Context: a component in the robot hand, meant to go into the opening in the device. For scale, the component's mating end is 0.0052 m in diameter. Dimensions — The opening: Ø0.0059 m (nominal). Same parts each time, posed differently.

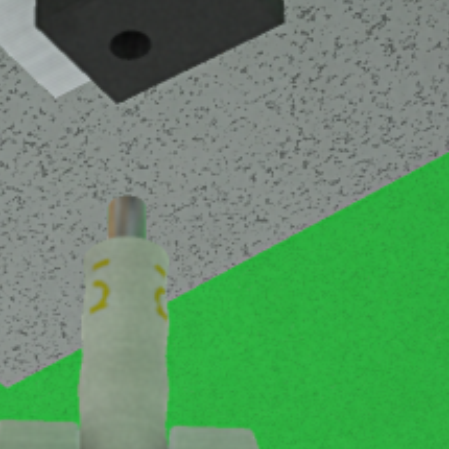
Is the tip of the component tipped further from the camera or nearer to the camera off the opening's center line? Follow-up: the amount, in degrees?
Further, 1 degree
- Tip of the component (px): (127, 206)
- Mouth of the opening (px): (130, 45)
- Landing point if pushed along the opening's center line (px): (127, 58)
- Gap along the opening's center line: 25.9 mm

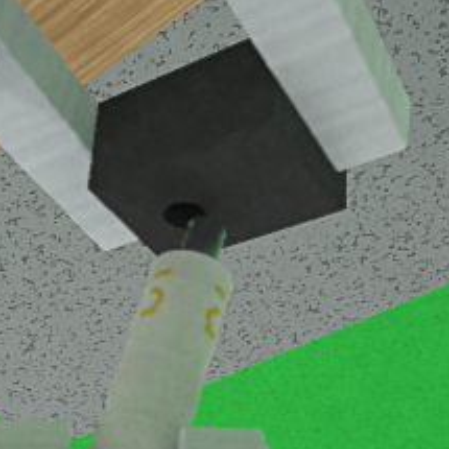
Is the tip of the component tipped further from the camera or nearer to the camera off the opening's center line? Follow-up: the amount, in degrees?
Further, 4 degrees
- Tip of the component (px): (207, 228)
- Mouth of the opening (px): (184, 215)
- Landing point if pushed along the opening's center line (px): (208, 210)
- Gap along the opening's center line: 3.1 mm
